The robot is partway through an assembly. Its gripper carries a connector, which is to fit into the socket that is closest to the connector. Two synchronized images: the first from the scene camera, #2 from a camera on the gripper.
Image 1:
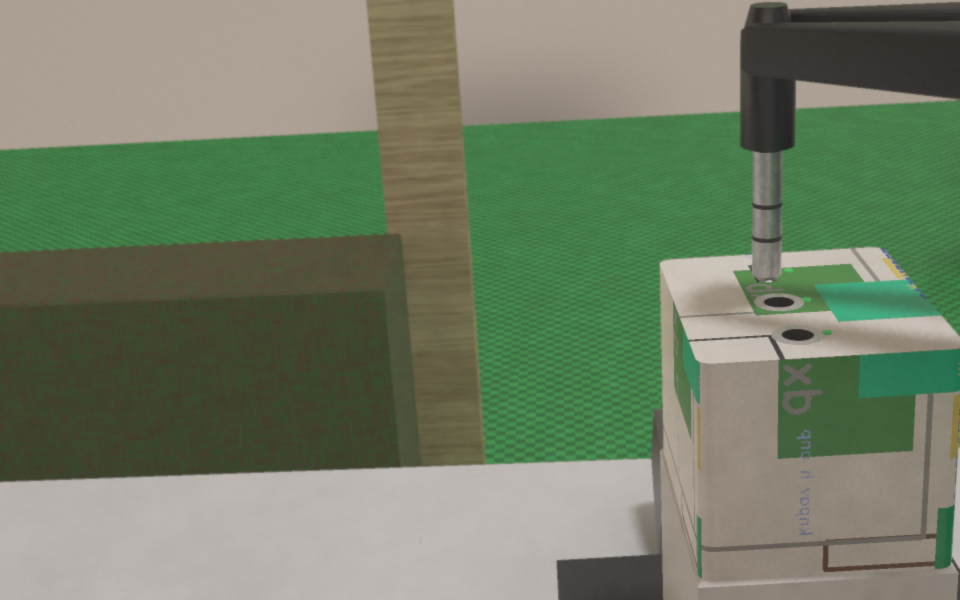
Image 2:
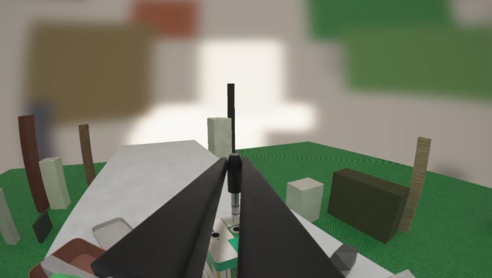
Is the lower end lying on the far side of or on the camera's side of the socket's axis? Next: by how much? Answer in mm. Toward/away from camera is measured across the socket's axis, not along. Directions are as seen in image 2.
Far side, 2.6 mm

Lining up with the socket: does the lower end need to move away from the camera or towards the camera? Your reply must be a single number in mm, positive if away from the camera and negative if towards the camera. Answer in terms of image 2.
-2.6

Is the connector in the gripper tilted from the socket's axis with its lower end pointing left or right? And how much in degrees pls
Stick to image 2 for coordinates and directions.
0°

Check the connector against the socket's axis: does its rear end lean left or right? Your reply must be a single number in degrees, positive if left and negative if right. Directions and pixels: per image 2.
0
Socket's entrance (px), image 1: [778, 302]
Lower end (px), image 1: [766, 277]
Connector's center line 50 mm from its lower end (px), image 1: [768, 51]
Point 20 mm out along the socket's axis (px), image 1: [779, 216]
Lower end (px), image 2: [235, 221]
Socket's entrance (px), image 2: [236, 229]
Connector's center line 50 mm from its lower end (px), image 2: [234, 166]
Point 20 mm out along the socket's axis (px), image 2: [236, 209]
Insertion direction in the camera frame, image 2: [0.01, 0.99, 0.17]
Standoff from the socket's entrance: 6.0 mm
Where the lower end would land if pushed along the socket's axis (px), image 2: [235, 227]
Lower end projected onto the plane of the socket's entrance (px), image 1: [766, 302]
